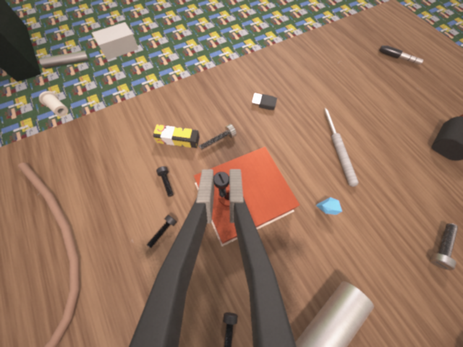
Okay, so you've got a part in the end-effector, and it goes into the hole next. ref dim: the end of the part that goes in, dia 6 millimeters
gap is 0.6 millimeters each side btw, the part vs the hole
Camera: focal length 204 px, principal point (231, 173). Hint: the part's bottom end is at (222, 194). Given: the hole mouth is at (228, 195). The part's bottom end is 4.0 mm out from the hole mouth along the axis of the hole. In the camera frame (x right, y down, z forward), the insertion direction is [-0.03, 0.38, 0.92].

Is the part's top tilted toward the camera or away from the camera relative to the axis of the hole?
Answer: away
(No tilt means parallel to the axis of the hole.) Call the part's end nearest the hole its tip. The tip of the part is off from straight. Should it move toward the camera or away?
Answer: away
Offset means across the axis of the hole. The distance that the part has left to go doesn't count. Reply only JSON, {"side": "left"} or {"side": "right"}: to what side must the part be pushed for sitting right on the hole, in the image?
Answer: {"side": "right"}
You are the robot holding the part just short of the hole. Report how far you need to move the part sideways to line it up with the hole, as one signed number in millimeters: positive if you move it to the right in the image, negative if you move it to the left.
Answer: +4.7 mm
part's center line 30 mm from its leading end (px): (221, 178)
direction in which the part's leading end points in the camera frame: [-0.01, 0.44, 0.90]
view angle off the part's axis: 20°
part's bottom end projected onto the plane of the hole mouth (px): (222, 195)
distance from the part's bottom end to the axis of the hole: 4.7 mm
